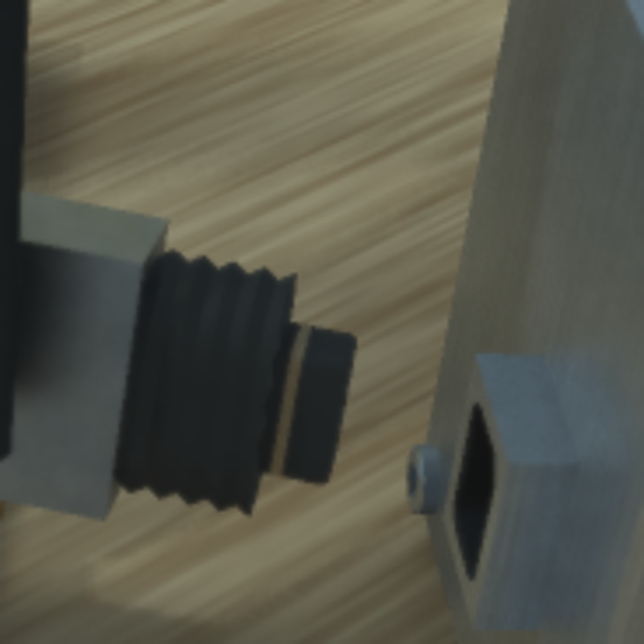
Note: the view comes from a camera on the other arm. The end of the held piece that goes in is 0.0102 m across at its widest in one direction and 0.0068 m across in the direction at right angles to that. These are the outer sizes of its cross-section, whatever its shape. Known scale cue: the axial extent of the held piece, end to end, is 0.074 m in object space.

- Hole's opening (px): x=474, y=492
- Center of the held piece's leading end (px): x=343, y=410
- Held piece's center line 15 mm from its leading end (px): x=143, y=370
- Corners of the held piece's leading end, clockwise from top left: x=358, y=334, x=336, y=454, x=327, y=487, x=350, y=364
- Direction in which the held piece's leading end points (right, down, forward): [0.98, 0.20, -0.06]
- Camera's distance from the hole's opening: 19.4 cm
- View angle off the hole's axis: 76 degrees
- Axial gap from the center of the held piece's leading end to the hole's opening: 11.1 mm
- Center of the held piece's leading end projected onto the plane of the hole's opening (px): x=490, y=411
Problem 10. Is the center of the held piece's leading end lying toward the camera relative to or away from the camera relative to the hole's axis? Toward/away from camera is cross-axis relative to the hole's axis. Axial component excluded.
Toward
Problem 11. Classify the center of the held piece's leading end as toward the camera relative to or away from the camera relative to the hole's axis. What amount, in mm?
4.9 mm toward
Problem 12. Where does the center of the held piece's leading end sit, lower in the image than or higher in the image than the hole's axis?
Higher
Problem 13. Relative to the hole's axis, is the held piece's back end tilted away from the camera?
Yes
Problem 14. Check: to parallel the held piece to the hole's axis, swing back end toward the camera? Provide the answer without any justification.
Yes
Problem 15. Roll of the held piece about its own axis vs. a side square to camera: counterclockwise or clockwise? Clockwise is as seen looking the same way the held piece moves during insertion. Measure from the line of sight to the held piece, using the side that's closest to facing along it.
Clockwise
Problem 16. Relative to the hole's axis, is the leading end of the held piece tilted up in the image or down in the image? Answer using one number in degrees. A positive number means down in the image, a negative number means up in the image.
11
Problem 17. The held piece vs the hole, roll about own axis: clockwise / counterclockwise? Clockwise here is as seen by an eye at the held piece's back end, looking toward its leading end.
Counterclockwise
